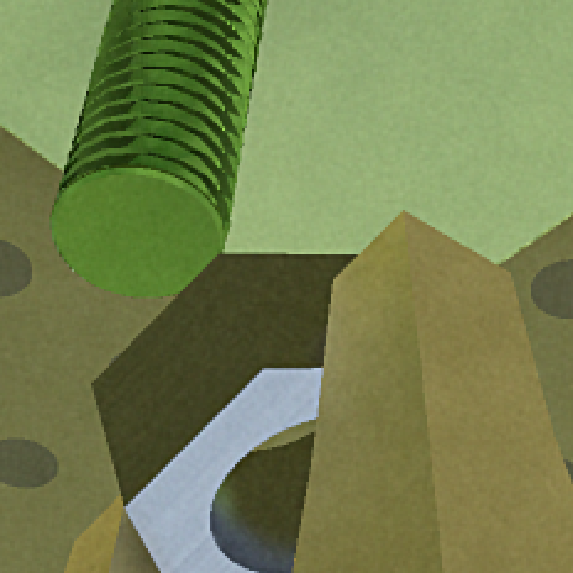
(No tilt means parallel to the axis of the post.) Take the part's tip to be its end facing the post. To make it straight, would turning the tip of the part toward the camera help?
Yes
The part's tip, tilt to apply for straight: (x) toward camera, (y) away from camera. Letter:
x
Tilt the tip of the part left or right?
Right
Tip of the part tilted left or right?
Left
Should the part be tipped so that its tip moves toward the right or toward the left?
Its tip should move toward the right.
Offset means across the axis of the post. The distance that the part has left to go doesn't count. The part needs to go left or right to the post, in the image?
Left
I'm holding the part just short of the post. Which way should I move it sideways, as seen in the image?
Left.
